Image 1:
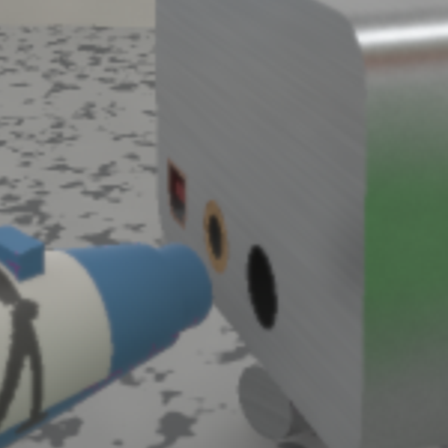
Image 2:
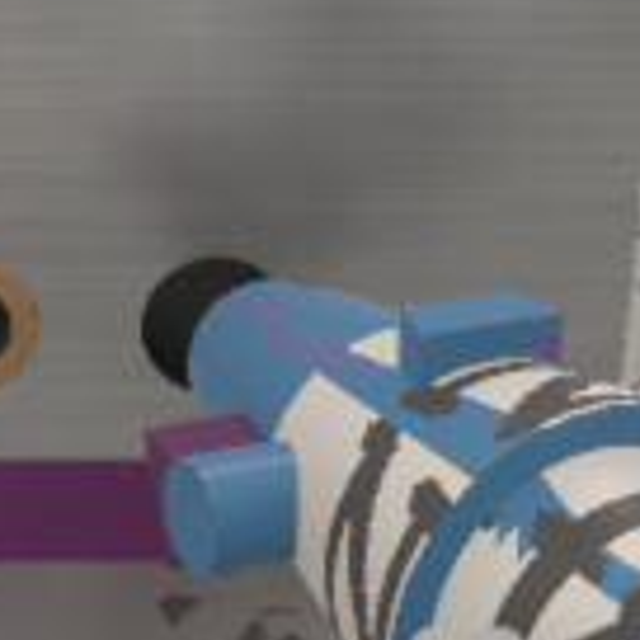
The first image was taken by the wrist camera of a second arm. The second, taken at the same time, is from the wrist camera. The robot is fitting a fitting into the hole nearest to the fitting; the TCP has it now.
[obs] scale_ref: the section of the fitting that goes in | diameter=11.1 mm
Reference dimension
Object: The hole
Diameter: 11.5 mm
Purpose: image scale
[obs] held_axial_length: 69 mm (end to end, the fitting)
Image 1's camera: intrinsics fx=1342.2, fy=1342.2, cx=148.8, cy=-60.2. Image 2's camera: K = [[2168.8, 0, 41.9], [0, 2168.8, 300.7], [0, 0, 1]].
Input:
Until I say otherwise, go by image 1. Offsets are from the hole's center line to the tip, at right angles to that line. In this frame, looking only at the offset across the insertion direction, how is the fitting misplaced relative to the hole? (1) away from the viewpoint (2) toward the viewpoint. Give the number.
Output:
2
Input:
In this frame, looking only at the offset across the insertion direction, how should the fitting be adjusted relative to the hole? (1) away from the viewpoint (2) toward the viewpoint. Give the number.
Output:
1
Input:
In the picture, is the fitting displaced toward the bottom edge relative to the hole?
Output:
No
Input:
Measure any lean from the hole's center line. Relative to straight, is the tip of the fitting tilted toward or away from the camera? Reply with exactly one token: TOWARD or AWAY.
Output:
AWAY
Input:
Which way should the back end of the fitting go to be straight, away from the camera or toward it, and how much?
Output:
Away from the camera, 20.0 degrees.
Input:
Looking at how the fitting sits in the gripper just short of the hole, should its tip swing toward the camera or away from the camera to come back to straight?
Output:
Its tip should swing 20.0° toward the camera.
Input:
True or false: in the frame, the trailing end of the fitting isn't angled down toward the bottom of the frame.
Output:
False
